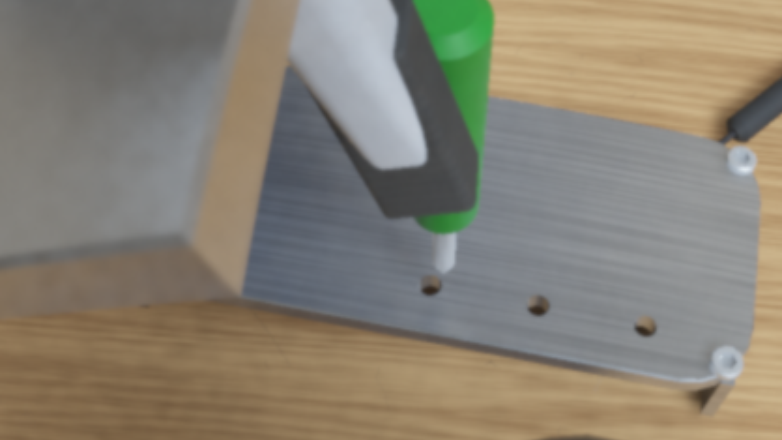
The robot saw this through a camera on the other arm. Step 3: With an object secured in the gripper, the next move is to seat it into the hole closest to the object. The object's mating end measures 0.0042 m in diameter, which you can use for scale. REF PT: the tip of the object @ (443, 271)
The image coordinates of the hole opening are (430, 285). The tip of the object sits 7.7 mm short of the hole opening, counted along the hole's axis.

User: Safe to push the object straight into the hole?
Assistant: No. Tilt the object's back end 10 degrees to the far side, pivoting on its leading end. Shift the object 2.7 mm left and 1.1 mm to the far side. Then push it straight in.
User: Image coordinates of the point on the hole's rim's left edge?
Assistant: (418, 285)
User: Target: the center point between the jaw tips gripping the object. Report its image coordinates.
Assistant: (438, 114)
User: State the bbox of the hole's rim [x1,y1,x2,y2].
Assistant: [418, 274, 441, 295]
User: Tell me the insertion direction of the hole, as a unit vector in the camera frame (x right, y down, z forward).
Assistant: [-0.01, 0.40, 0.92]
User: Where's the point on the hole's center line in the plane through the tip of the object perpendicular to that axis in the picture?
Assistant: (429, 266)
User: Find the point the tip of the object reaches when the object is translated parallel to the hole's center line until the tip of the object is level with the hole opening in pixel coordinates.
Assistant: (443, 290)
